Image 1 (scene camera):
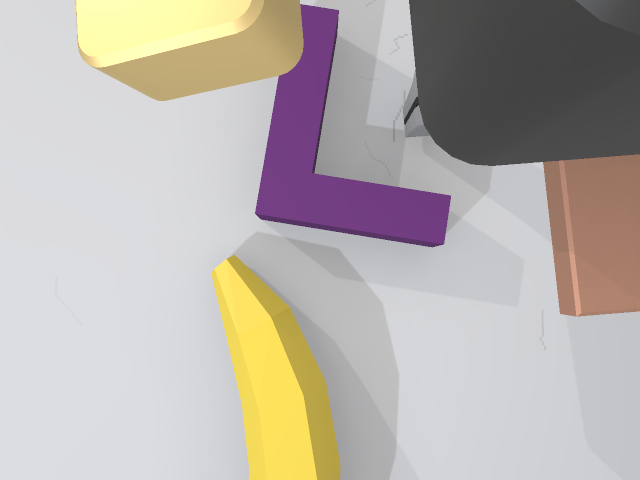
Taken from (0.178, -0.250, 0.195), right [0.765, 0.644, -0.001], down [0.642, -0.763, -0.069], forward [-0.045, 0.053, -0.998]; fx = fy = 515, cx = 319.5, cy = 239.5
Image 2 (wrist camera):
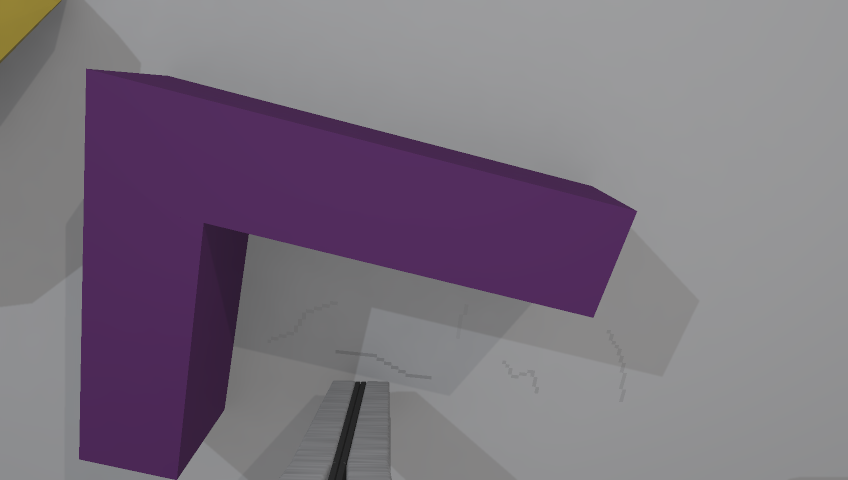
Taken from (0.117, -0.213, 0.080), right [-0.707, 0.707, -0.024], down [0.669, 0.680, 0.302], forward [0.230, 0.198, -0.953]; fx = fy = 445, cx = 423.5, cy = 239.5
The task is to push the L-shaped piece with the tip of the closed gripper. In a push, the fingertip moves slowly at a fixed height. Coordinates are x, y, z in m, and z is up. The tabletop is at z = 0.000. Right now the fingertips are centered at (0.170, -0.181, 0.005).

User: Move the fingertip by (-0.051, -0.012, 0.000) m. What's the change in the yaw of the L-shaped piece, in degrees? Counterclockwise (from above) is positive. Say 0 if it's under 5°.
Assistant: 20

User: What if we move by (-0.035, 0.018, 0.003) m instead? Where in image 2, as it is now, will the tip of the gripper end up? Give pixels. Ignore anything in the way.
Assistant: (558, 368)

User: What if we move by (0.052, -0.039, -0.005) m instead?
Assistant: (77, 424)
